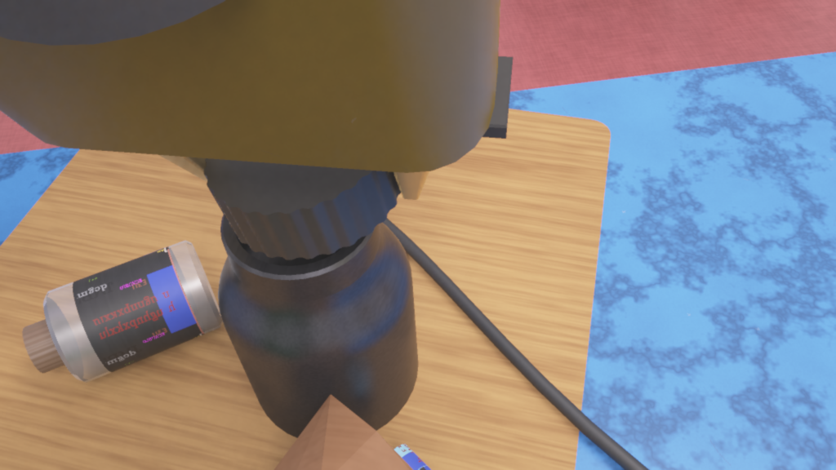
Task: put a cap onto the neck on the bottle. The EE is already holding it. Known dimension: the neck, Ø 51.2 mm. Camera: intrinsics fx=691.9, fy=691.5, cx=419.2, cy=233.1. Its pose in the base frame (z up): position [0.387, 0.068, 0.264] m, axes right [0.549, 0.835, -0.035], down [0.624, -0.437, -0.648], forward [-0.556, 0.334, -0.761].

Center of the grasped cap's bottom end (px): (316, 189)
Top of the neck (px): (298, 214)
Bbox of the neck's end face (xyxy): [222, 162, 373, 275]
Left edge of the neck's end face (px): (223, 231)
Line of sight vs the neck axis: 43°
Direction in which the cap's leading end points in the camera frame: [0.18, 0.65, 0.74]
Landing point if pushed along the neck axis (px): (321, 216)
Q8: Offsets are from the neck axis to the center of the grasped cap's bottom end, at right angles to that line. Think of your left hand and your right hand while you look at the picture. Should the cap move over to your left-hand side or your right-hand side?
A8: It should move over to the left-hand side.
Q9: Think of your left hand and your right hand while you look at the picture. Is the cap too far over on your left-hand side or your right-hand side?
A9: It's too far over on the right-hand side.
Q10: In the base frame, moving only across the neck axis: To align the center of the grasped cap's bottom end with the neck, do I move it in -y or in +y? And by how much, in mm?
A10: -y, 5.9 mm
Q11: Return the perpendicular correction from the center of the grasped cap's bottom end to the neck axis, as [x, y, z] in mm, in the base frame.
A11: [-4.9, -5.9, 0.0]
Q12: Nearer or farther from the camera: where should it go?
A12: farther
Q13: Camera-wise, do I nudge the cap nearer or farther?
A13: farther
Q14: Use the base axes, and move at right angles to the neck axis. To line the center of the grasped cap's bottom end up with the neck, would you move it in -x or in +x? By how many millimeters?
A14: -x, 4.9 mm
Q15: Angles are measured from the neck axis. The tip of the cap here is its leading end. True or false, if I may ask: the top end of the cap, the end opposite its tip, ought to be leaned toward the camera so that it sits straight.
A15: True
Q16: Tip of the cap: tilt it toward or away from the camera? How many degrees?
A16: Away, 3°
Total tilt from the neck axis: 8°
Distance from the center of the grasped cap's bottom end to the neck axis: 7.6 mm
